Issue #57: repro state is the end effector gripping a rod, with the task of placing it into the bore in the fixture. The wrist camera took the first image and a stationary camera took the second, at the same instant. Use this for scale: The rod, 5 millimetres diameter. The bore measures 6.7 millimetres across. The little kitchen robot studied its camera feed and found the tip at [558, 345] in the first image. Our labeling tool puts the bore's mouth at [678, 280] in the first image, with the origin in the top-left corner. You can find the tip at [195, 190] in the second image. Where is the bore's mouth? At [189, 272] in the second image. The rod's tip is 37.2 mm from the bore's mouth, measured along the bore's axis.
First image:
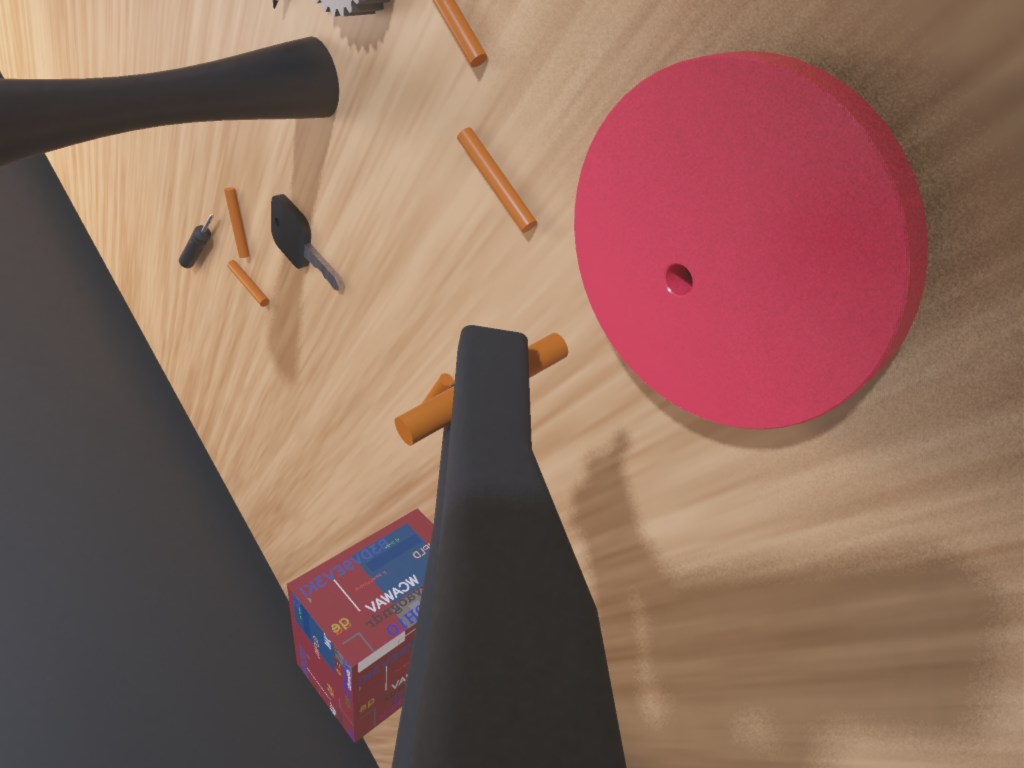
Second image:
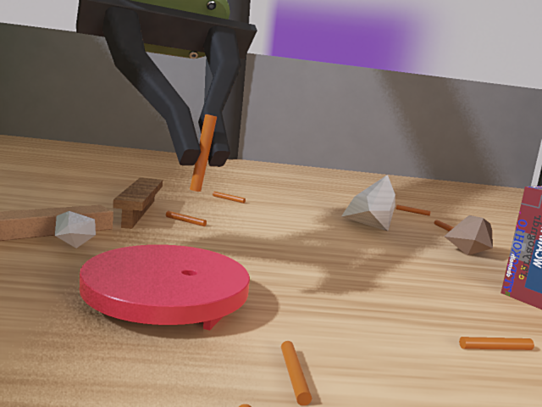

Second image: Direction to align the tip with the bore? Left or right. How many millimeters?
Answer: 0 mm
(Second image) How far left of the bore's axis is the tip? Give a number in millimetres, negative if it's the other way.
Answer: 0
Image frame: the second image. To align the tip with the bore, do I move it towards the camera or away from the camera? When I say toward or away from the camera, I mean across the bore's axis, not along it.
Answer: Towards
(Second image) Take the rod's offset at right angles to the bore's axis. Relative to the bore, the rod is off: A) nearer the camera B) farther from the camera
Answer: B
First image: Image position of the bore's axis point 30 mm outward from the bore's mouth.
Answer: [580, 326]
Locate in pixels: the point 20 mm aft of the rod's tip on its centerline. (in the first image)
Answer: [468, 395]
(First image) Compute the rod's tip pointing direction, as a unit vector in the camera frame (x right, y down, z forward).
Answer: [0.76, -0.43, 0.49]
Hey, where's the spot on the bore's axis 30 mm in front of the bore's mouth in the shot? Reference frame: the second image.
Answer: [194, 207]
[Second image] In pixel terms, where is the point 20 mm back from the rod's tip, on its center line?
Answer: [204, 144]
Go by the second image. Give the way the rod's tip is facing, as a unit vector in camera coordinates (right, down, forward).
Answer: [-0.23, 0.96, 0.17]
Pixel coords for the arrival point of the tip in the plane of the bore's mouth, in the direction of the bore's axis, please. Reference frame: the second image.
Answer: [188, 271]
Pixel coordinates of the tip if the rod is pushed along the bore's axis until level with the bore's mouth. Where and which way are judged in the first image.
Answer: [683, 285]
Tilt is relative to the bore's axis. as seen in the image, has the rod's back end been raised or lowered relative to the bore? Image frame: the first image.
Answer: it's been lowered.
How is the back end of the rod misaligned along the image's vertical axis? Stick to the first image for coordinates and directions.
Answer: Tilted down
